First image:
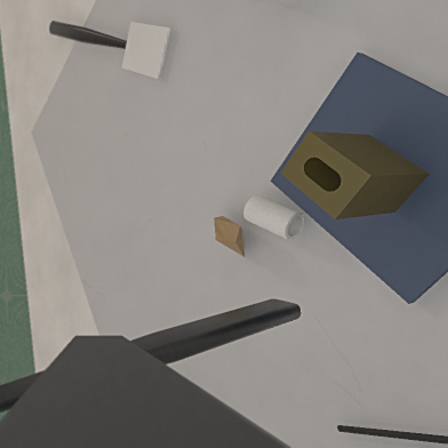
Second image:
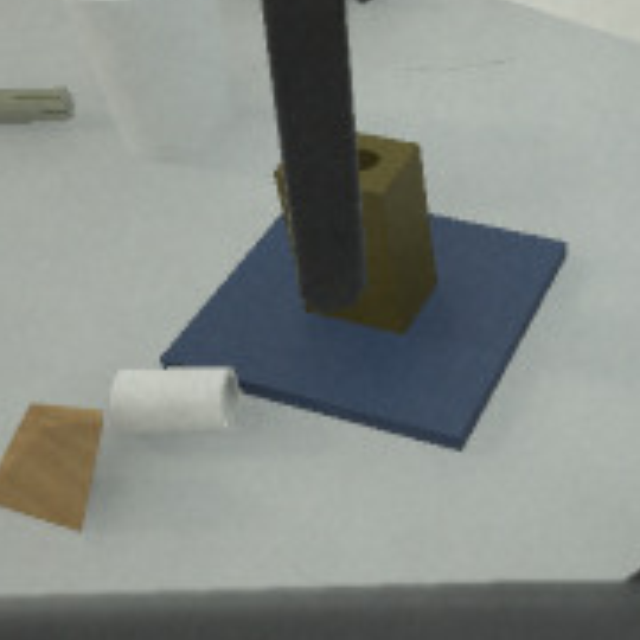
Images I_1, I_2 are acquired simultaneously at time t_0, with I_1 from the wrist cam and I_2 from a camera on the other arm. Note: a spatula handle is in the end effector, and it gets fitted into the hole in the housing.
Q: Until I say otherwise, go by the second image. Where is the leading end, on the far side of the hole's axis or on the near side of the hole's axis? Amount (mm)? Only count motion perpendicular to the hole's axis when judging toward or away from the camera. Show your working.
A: The second image: leading end at [335, 304], hole at [347, 157]
The first image: leading end at [290, 306], hole at [321, 174]
Let g be the gap along the axis, d the offset away from the second image's camera, and s the offset to the right in the second image
s ≈ -7.1 mm
In the second image it looks -24.1 mm out along the axis: 0.82 g + 0.57 d + 0.01 s = -24.1
In the first image it looks 44.6 mm across the axis (down is positive): -1.0 d + 0.09 s = 44.6
Solving: g = 2.1 mm, d = -45.2 mm
Answer: near side, 45.2 mm
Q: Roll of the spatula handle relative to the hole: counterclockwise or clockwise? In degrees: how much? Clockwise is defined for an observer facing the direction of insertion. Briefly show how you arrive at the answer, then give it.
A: Across its leading end, its midline runs from [314, 308] to [355, 301]
Matched to the hole, that would run from [317, 299] to [353, 309]
So it's rolled about 38° counterclockwise
Answer: counterclockwise, 38°
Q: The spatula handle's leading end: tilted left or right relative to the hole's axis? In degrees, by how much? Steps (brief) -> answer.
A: Leading end at [335, 304]
50 mm back along its center line: [307, 38]
If it were straight, that would be at [281, 45]
The difference has a component of 26.5 px right
At about 7.13 px/mm, that's 26.5 / 7.13 = 3.7 mm
Its rear end leans asin(3.7 / 50) = 4° that way, so its leading end points left
Answer: left, 4°
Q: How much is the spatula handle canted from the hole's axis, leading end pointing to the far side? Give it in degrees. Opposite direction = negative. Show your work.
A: Leading end at [335, 304]
50 mm back along its center line: [307, 38]
If it were straight, that would be at [281, 45]
The difference has a component of 3.2 px to the far side
At about 3.5 px/mm, that's 3.2 / 3.5 = 0.9 mm
Its rear end leans asin(0.9 / 50) = 1° that way, so its leading end points to the near side
Answer: -1
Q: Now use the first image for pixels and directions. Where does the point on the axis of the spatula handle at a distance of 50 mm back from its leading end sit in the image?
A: [190, 338]
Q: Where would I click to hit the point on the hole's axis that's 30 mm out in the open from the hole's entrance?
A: [260, 175]
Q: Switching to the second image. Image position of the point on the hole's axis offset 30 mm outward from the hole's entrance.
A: [323, 23]
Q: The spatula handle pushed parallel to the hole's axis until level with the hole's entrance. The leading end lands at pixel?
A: [337, 313]
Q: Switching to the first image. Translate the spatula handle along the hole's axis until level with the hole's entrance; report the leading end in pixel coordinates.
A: [294, 305]
